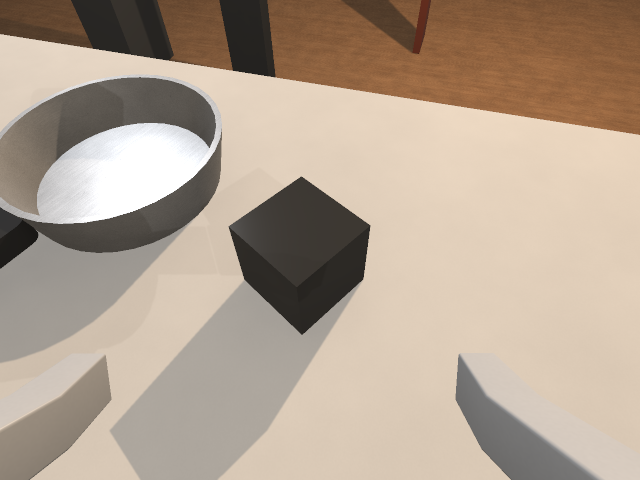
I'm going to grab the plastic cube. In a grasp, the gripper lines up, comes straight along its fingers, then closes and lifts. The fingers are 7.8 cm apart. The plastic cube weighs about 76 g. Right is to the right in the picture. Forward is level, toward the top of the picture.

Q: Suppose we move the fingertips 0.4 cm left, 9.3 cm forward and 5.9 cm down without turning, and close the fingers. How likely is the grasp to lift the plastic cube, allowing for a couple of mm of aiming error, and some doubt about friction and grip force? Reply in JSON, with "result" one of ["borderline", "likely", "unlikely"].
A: {"result": "likely"}
